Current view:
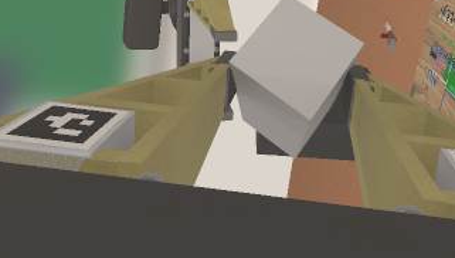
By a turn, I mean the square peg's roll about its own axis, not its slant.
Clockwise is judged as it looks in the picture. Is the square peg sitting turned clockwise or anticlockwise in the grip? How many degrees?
30 degrees clockwise
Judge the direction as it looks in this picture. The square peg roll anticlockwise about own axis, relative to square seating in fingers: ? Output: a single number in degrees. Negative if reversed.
-30
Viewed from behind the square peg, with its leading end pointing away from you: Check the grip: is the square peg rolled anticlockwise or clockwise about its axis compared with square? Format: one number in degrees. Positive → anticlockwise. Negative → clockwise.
-30
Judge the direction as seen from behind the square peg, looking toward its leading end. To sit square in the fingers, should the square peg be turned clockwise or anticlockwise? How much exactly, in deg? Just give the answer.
30 degrees anticlockwise
